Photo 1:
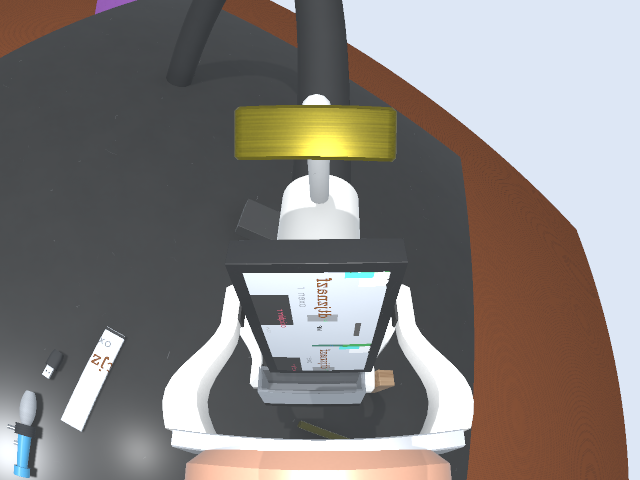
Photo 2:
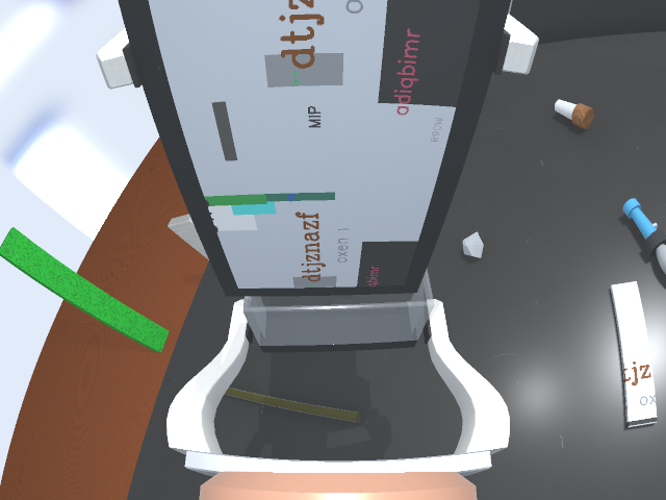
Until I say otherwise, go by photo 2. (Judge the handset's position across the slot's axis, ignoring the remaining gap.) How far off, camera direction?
5.2 mm too close to the camera.
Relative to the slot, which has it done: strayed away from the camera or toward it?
toward
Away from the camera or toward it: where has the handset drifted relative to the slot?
Toward it
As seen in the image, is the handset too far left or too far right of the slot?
Too far left
